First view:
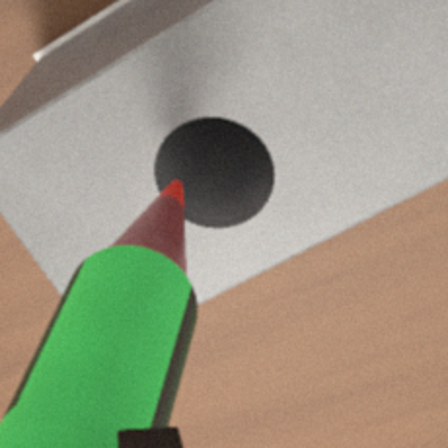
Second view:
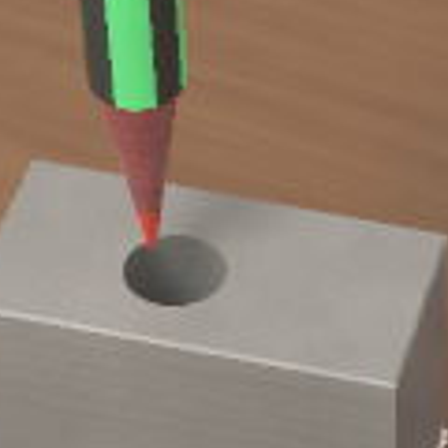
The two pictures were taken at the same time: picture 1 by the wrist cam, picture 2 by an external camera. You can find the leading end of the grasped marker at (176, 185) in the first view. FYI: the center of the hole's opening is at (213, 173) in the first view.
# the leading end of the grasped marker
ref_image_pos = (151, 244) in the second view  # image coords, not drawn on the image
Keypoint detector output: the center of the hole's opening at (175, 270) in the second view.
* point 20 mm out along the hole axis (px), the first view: (195, 233)
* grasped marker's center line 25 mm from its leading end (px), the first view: (147, 264)
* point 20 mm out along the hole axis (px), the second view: (168, 180)
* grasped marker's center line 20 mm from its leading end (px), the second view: (143, 153)
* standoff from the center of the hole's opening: 3.1 mm
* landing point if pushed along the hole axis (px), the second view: (152, 257)
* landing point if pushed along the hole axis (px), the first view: (179, 176)

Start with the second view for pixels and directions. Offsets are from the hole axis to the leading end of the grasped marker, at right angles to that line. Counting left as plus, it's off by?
3.6 mm

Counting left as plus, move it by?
-3.6 mm

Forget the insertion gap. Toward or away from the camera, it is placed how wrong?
Too far away from the camera

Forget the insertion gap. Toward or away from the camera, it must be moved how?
Toward the camera
